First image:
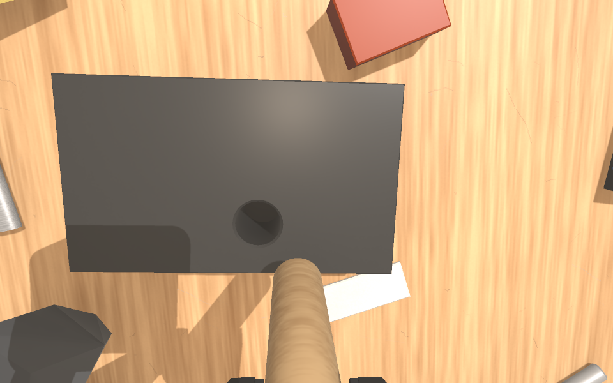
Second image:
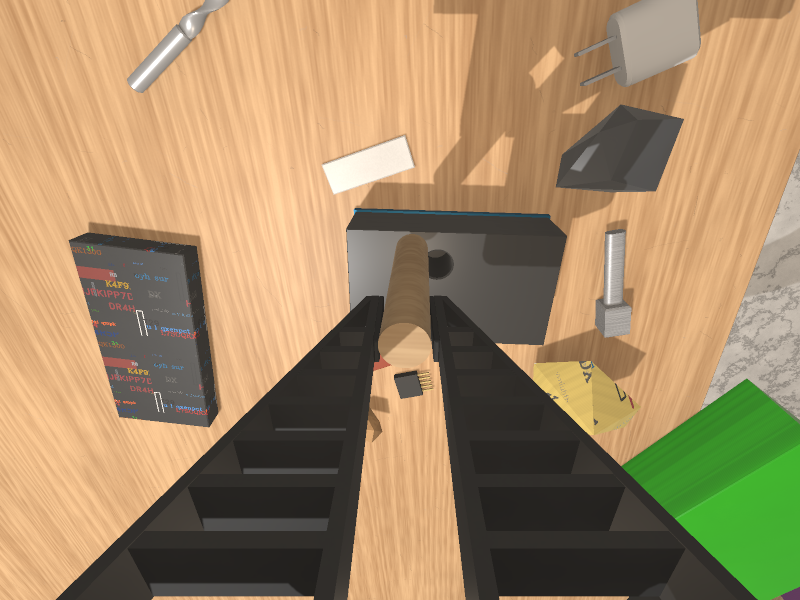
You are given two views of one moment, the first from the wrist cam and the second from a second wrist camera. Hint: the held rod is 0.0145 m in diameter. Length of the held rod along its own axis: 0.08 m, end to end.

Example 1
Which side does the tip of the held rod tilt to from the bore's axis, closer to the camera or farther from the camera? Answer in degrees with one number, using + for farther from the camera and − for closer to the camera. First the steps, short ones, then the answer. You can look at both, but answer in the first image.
If it were straight, the held rod would be seen about 23° from end-on
It's seen about 24° from end-on
Its tail end leans 24 - 23 = 1° farther from the camera, so its tip points closer to the camera
So: -1
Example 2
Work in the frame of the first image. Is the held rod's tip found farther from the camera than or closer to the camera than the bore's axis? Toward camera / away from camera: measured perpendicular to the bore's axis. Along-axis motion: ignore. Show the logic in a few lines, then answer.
The first image: tip at (297, 280), bore at (257, 224)
The second image: tip at (411, 249), bore at (437, 264)
Let g be the gap along the axis, d the offset away from the first image's camera, and s the offset to the right in the first image
s ≈ 13.7 mm
In the first image it looks 13.4 mm out along the axis: 0.28 g + 0.95 d - 0.17 s = 13.4
In the second image it looks -8.0 mm out along the axis: 0.38 g - 0.9 d - 0.2 s = -8.0
Solving: g = 14.9 mm, d = 12.2 mm
So: farther
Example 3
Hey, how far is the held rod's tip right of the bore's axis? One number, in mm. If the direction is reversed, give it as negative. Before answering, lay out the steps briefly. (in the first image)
Tip at (297, 280), bore at (257, 224)
Gap along the axis ≈ 15.0 mm
Pushed straight in, it lands at (296, 262)
Its miss has a component of 41.9 px right
Scale that way ≈ 3.06 px/mm
Offset = 41.9 / 3.06 = 13.7 mm
So: +13.7
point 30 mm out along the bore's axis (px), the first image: (249, 256)
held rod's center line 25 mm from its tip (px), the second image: (410, 270)
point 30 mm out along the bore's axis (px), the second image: (439, 291)
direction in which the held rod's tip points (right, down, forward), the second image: [0.04, -0.44, 0.89]
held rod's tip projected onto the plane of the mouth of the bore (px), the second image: (412, 238)
